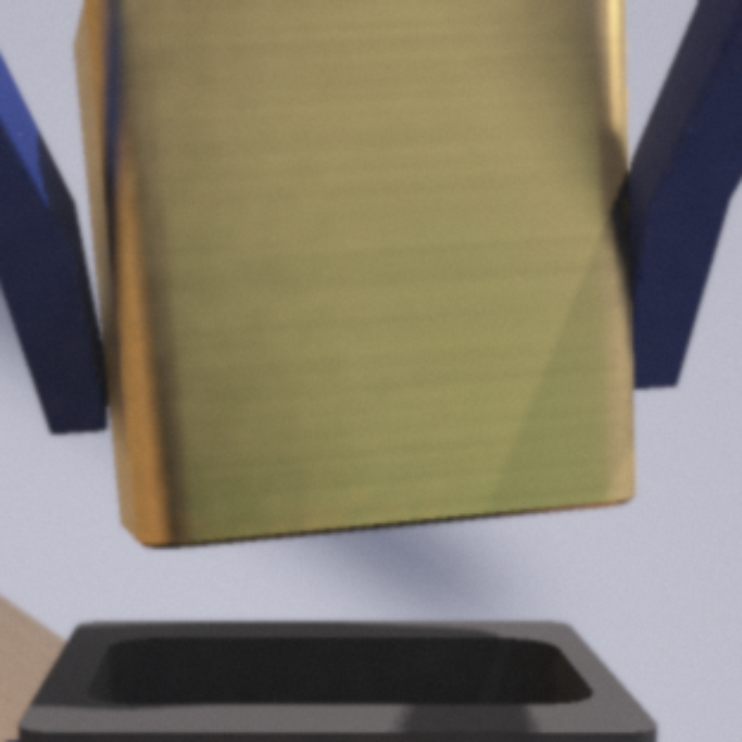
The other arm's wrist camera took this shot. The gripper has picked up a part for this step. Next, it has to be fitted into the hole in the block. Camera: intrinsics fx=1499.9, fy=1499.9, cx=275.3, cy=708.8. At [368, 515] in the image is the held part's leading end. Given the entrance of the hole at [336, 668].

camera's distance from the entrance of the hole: 19.0 cm

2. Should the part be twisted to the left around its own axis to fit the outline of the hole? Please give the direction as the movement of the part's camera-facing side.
yes
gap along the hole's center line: 19.3 mm
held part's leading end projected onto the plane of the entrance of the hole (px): [366, 666]

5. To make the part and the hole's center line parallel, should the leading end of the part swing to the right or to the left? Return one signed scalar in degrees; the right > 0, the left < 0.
-5
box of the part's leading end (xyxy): [123, 485, 644, 552]

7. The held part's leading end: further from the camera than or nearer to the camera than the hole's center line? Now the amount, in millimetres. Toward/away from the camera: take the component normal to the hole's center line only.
further, 1.3 mm

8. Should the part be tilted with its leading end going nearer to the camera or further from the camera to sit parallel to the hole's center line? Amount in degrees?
further, 2°

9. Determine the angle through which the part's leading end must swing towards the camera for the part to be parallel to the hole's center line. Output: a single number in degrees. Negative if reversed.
-2
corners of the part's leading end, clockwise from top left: [123, 525], [545, 485], [644, 503], [148, 552]

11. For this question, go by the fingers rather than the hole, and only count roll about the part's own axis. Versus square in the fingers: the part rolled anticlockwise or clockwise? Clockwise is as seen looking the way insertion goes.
anticlockwise
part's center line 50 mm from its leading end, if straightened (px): [376, 81]

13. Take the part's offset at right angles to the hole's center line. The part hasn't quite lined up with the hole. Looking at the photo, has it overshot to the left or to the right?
It has overshot to the right.

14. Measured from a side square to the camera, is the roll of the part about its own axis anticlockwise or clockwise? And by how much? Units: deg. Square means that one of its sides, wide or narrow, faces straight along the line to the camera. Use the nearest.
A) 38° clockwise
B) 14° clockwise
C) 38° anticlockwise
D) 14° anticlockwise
D
